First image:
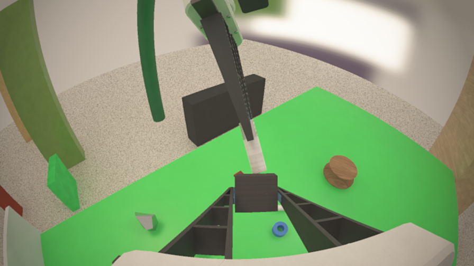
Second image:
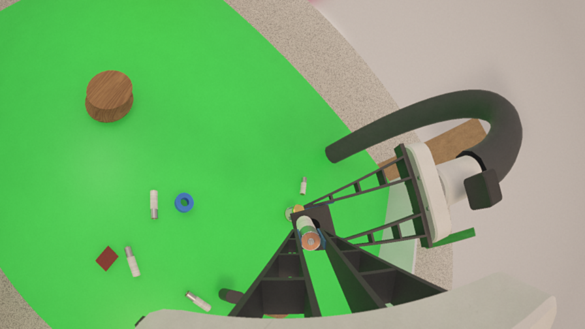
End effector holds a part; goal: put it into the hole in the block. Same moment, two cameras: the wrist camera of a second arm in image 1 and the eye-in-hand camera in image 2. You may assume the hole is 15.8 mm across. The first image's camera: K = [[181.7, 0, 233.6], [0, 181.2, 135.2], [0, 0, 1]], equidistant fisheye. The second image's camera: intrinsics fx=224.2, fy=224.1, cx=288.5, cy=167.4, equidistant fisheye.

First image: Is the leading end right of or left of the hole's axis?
right
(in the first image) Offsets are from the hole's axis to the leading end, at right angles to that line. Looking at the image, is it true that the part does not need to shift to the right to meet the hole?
Yes
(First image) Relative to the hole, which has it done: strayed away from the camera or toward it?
away
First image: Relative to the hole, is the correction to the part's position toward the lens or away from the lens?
Toward the lens
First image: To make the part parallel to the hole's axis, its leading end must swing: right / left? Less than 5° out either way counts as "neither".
left
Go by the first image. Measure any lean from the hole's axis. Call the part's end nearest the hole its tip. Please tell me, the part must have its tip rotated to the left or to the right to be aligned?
To the left.
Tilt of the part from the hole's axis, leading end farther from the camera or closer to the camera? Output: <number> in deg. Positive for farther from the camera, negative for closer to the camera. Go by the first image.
15
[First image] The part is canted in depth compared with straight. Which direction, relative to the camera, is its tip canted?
Away from the camera
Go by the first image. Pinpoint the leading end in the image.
[259, 171]
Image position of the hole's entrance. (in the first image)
[255, 174]
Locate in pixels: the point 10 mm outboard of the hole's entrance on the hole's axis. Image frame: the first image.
[255, 163]
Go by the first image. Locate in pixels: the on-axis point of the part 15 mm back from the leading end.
[255, 156]
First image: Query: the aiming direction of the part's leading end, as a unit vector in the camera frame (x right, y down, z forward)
[0.26, 0.96, -0.03]
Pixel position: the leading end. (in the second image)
[304, 223]
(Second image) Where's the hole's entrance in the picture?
[311, 226]
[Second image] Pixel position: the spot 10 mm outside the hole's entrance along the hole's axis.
[309, 227]
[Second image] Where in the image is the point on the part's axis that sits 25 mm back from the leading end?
[306, 231]
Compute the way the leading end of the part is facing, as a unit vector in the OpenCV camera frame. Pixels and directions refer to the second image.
[-0.03, -0.01, 1.00]
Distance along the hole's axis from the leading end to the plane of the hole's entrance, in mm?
3 mm
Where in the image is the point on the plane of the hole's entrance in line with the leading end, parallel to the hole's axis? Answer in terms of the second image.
[304, 223]
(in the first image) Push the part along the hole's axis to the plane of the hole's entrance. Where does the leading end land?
[259, 174]
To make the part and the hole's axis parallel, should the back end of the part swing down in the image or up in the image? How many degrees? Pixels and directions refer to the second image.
12° up
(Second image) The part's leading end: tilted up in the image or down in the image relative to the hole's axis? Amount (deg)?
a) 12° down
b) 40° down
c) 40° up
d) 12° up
d
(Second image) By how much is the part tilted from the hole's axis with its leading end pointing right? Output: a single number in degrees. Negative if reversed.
-16
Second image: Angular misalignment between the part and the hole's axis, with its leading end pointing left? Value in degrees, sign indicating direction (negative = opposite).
16
